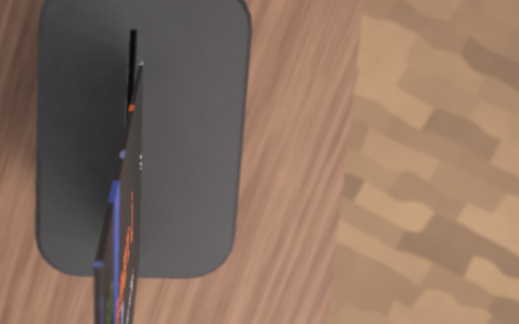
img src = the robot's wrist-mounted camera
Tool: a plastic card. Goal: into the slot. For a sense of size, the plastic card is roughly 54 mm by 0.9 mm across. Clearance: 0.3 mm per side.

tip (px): [139, 165]
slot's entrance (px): [128, 136]
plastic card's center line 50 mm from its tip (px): [122, 285]
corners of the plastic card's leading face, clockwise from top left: [139, 67], [143, 67], [139, 255], [136, 255]
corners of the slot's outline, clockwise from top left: [130, 33], [136, 33], [126, 232], [121, 232]
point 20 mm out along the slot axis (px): [133, 166]
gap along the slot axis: 2 mm
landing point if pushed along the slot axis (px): [138, 161]
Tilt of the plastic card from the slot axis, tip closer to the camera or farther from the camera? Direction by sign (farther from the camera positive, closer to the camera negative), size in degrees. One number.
-1
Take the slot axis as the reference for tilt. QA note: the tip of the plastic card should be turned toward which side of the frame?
Left
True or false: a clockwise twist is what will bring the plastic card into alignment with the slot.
True
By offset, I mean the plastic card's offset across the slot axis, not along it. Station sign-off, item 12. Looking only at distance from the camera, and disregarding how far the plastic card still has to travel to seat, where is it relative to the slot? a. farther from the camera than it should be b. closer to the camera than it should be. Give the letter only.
a
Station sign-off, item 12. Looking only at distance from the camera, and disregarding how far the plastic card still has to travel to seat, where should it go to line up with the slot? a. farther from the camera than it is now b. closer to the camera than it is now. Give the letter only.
b
